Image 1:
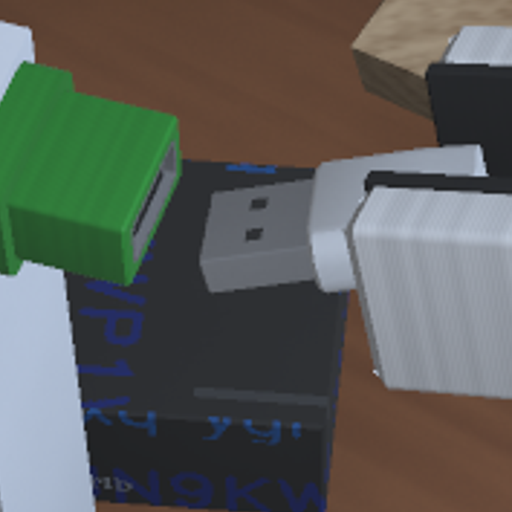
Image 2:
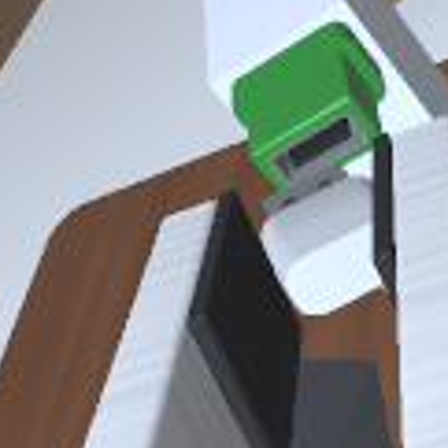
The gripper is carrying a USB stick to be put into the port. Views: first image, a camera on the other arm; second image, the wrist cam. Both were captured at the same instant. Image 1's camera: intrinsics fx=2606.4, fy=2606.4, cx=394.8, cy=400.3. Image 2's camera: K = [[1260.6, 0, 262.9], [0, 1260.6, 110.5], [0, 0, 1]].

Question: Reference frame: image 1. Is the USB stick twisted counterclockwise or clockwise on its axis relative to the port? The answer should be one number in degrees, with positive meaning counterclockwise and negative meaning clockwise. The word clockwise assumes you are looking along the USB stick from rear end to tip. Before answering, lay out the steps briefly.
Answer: Across its tip, its midline runs from [204, 226] to [215, 259]
Matched to the port, that would run from [204, 229] to [216, 256]
So it's rolled about 11° clockwise
Answer: -11

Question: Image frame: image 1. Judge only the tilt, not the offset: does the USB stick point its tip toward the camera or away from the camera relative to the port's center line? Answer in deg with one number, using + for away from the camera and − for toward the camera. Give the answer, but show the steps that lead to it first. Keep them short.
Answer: If it were straight, the USB stick would be seen about 77° from end-on
It's seen about 75° from end-on
Its rear end leans 77 - 75 = 2° toward the camera, so its tip points away from the camera
Answer: 2

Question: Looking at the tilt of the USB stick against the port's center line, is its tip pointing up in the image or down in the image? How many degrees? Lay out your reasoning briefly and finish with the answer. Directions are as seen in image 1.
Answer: Tip at [210, 242]
10 mm back along its center line: [301, 230]
If it were straight, that would be at [299, 264]
The difference has a component of 33.6 px up in the image
At about 9.45 px/mm, that's 33.6 / 9.45 = 3.6 mm
Its rear end leans asin(3.6 / 10) = 21° that way, so its tip points down in the image
Answer: down, 21 deg

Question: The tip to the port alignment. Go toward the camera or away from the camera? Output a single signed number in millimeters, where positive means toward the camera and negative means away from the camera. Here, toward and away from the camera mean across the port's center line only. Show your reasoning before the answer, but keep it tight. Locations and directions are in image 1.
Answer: Image 1: tip at [210, 242], port at [154, 201]
Image 2: tip at [306, 194], port at [318, 149]
Let g be the gap along the axis, d the offset away from image 1's camera, and s the offset downward in image 1
s ≈ 2.9 mm
In image 1 it looks 6.8 mm out along the axis: 0.97 g + 0.26 d = 6.8
In image 2 it looks -2.6 mm across the axis (right is positive): 0.89 d - 0.46 s = -2.6
Solving: g = 7.4 mm, d = -1.4 mm
Answer: -1.4

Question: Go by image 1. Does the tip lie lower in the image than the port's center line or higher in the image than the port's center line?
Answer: lower

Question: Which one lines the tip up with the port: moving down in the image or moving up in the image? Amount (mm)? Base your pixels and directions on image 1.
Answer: up, 2.9 mm
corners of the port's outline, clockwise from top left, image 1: [172, 143], [175, 174], [135, 260], [132, 229]
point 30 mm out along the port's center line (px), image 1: [422, 266]
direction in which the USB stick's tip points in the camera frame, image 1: [-0.97, 0.12, 0.19]
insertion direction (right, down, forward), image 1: [-0.96, -0.24, 0.15]
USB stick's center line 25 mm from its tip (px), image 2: [342, 254]
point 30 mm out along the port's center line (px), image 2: [342, 290]
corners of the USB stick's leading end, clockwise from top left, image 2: [260, 200], [338, 161], [352, 189], [274, 228]
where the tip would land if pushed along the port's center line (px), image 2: [301, 163]
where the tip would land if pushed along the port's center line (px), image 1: [144, 226]

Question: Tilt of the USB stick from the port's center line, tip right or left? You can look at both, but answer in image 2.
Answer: left

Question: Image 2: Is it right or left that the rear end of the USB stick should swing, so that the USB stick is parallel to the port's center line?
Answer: left

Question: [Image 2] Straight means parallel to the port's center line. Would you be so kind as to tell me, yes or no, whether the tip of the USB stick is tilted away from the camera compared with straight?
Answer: Yes

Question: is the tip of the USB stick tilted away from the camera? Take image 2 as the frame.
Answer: yes
